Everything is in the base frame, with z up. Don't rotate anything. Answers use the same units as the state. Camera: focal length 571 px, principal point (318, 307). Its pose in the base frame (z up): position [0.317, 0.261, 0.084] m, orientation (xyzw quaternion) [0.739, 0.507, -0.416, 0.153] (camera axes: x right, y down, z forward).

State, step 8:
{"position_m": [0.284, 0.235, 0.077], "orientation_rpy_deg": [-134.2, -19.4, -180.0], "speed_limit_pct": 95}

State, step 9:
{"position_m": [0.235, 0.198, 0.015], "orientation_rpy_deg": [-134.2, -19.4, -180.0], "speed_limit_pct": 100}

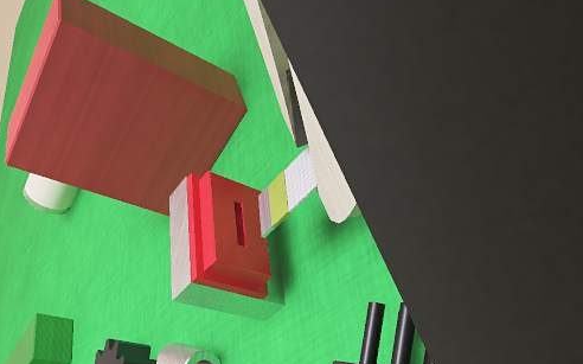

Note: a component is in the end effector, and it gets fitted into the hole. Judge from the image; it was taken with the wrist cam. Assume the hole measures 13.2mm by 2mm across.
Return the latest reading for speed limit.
100%

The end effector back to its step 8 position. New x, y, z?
[0.284, 0.235, 0.077]
